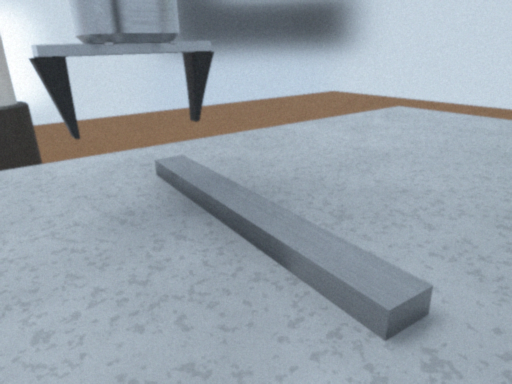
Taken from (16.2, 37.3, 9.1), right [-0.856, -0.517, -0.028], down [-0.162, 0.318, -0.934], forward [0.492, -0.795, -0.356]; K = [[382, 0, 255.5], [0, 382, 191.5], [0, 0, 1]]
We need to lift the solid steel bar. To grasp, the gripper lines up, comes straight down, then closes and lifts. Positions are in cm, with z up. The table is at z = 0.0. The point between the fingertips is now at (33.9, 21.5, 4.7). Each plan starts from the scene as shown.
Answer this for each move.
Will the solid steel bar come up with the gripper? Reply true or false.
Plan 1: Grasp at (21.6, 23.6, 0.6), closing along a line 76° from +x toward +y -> false
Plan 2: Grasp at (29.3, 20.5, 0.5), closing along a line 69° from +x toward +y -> true
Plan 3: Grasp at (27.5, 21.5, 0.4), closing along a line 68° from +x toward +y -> true
